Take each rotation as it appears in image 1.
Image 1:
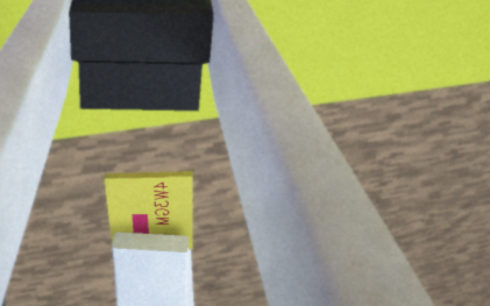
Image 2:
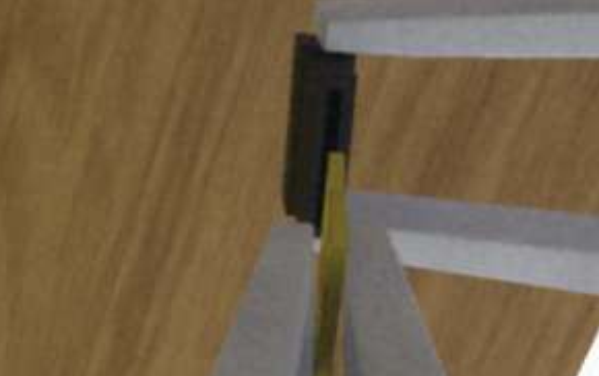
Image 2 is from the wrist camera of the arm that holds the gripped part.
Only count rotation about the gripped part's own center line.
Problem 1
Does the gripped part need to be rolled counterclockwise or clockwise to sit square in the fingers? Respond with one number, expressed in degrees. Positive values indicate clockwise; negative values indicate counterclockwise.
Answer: +5
